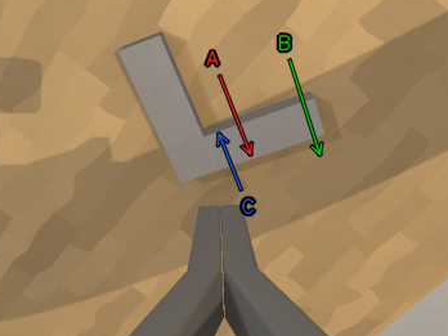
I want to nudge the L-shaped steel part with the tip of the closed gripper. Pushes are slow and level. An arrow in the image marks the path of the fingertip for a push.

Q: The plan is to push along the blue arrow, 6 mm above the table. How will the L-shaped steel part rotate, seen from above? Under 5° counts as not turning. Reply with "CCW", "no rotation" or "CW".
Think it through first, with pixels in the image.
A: The push goes from (241, 189) to (219, 134).
In the image, it goes mostly up.
The center of mass is at (212, 119).
The push's line passes through the center of mass.
Pushing up, through the center of mass, slides it with almost no turn.
Answer: no rotation
